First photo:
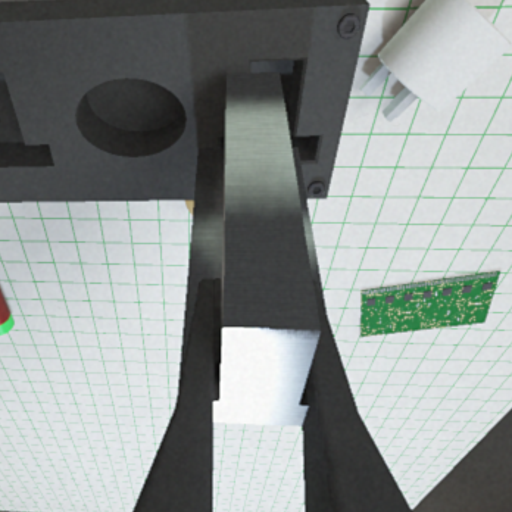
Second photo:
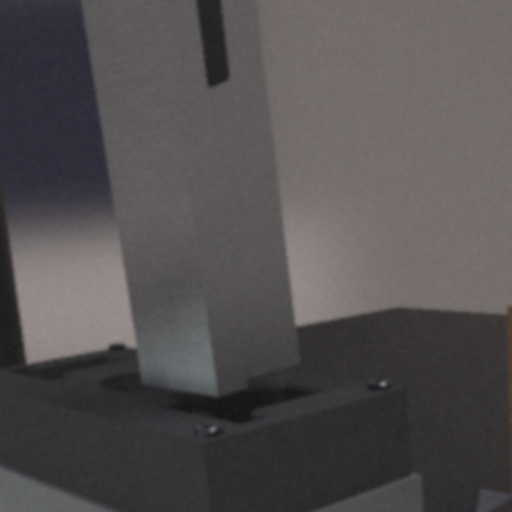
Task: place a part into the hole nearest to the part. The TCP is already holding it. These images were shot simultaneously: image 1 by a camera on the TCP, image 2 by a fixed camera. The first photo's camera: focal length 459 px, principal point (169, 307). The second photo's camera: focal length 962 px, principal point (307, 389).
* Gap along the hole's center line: 6.3 mm
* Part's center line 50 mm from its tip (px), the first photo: (253, 212)
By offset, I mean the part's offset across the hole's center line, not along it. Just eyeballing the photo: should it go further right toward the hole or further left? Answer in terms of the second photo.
It should go further right.
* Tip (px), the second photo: (232, 375)
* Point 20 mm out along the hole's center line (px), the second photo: (247, 329)
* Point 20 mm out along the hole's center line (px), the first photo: (277, 142)
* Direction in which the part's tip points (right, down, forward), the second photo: [0.12, 0.97, 0.22]
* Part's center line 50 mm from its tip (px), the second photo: (207, 197)
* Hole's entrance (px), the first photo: (272, 116)
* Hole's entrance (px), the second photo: (253, 400)
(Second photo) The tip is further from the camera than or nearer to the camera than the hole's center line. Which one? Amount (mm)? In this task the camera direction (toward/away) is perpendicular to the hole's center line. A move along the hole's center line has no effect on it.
Further, 6.8 mm
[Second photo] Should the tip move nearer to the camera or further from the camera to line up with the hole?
Nearer
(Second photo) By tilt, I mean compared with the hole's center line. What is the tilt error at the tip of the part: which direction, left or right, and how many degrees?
Right, 3°
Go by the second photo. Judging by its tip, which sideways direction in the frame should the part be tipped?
Left
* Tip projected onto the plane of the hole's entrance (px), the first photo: (248, 117)
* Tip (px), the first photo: (249, 125)
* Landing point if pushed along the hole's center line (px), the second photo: (234, 396)
